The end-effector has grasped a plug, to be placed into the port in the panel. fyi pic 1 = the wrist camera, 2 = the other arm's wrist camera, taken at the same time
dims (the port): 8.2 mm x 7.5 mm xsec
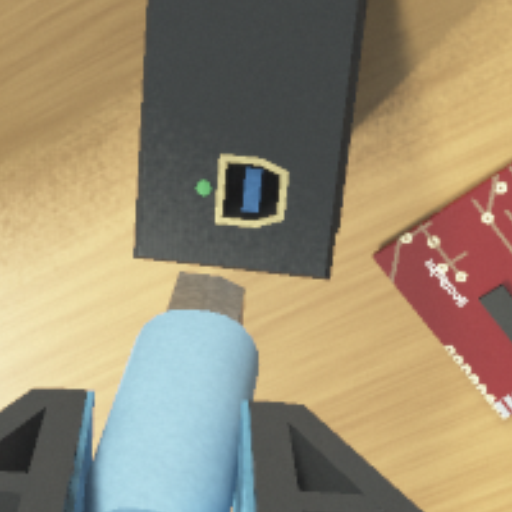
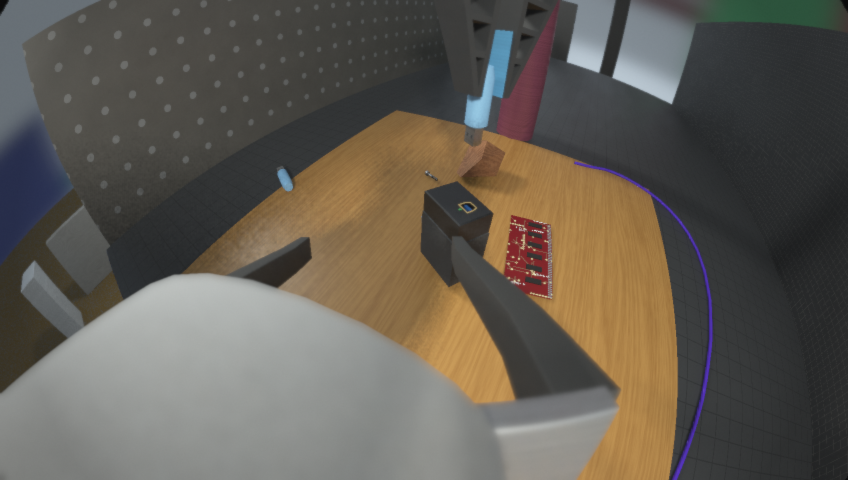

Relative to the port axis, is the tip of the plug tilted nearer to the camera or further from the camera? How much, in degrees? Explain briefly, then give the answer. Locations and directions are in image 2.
Tip at (473, 143)
20 mm back along its center line: (477, 111)
If it were straight, that would be at (477, 111)
The difference has a component of 0.1 px nearer to the camera
At about 0.59 px/mm, that's 0.1 / 0.59 = 0.2 mm
Its tail end leans asin(0.2 / 20) = 1° that way, so its tip points further from the camera
Final answer: 1° further

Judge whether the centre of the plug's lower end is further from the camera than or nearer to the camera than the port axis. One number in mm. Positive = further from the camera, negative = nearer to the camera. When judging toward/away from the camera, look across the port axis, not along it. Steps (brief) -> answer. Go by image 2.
Image 2: tip at (473, 143), port at (468, 206)
Image 1: tip at (210, 306), port at (251, 192)
Let g be the gap along the axis, d the offset away from image 2's camera, and s the offset to the right in image 2
s ≈ -3.3 mm
In image 2 it looks 36.9 mm out along the axis: 0.79 g + 0.61 d + 0.01 s = 36.9
In image 1 it looks 13.1 mm out along the axis: 0.38 g - 0.76 d + 0.52 s = 13.1
Solving: g = 44.6 mm, d = 2.8 mm
Final answer: 2.8
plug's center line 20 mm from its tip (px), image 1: (185, 397)
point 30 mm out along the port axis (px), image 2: (475, 167)
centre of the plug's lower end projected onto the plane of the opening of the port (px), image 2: (463, 203)
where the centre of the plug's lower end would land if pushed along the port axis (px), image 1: (249, 163)

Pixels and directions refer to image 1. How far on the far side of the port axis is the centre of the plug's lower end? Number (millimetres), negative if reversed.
-4.0
